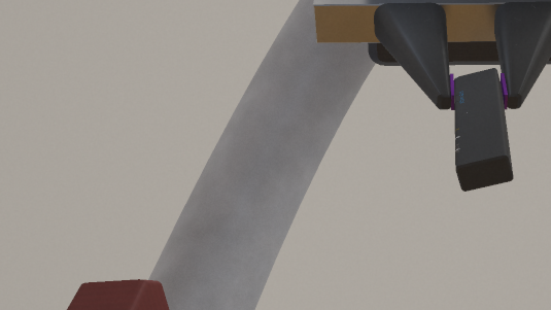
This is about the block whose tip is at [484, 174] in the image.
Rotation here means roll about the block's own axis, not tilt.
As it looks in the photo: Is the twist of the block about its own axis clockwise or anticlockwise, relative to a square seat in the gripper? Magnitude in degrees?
Anticlockwise, 15°
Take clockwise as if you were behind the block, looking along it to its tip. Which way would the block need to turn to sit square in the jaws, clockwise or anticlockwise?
Anticlockwise
